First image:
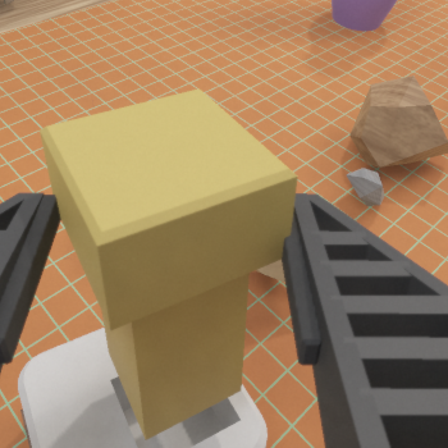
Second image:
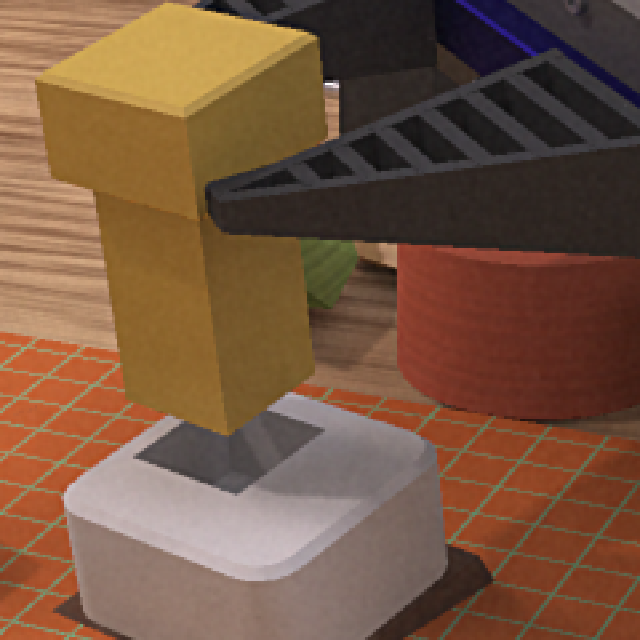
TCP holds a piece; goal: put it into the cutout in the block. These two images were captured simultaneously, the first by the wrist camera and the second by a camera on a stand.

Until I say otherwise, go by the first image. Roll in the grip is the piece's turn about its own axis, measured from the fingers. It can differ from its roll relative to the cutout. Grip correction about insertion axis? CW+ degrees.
+28°
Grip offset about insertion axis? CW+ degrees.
-28°
